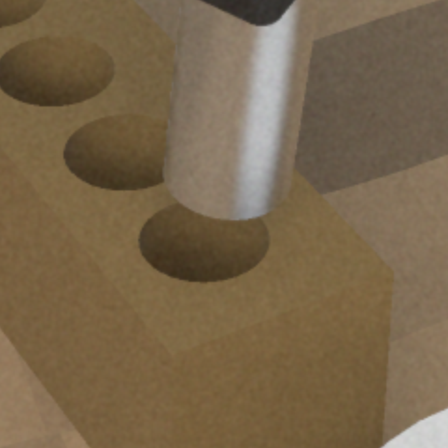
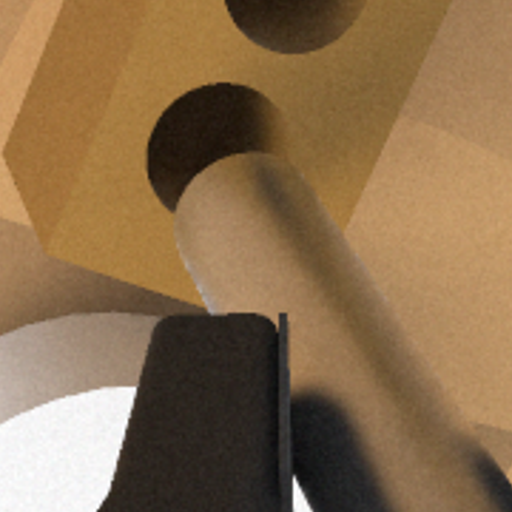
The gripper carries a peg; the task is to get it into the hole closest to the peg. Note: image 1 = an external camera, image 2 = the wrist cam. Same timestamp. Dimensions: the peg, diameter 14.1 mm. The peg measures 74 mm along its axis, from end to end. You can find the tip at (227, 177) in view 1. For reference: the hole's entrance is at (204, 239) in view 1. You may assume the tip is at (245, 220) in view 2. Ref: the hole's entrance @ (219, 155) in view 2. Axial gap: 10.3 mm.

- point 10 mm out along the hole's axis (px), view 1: (203, 169)
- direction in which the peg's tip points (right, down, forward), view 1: [-0.07, 0.65, 0.75]
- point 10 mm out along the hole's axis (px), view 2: (243, 188)
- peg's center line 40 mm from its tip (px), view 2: (372, 436)
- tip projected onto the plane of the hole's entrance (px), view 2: (221, 186)
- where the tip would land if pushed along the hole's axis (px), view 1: (227, 249)
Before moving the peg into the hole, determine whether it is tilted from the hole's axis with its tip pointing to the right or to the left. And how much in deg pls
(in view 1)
left, 5°
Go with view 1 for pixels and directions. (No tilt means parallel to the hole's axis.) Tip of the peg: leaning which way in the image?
Left
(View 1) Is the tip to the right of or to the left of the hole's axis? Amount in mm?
right, 2.6 mm
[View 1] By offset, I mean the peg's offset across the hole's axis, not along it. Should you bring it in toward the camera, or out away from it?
Out away from it
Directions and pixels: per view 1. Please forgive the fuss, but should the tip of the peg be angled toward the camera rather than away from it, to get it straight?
Yes
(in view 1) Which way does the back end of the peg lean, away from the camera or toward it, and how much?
Toward the camera, 3 degrees.
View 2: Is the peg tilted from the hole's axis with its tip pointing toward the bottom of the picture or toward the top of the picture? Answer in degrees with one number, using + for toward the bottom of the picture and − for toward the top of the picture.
-6
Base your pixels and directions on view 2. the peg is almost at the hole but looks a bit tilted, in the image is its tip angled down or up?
its tip is angled up.
